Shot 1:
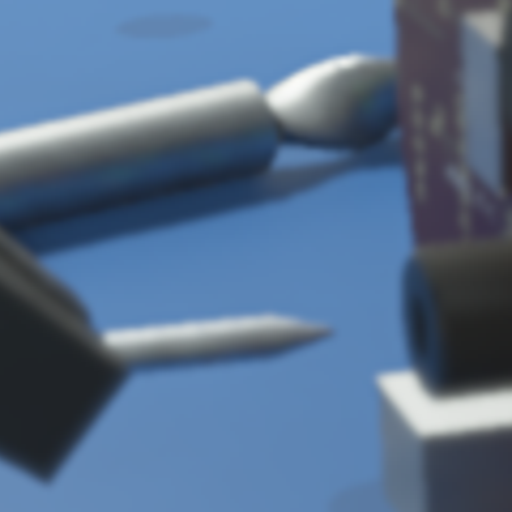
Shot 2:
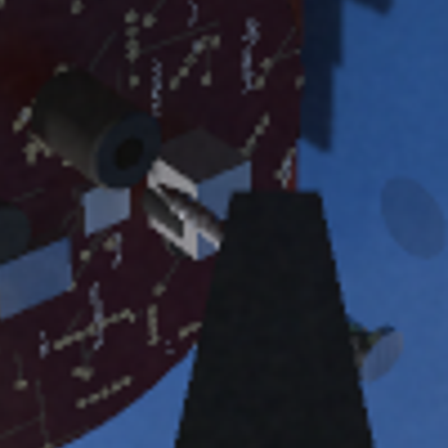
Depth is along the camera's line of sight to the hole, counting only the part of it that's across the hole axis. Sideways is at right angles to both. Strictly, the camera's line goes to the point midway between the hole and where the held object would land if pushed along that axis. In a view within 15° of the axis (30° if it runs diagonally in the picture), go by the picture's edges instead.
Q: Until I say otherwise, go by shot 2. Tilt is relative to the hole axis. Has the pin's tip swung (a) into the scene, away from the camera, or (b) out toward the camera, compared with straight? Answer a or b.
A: b
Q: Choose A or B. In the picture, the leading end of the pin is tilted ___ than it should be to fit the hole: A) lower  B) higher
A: B
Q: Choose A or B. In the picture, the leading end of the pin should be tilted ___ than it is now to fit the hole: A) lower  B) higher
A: A
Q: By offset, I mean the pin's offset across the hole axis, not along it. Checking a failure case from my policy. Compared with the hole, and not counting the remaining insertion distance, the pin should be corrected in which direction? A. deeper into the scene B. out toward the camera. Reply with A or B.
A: B
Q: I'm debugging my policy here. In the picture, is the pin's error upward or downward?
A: Downward
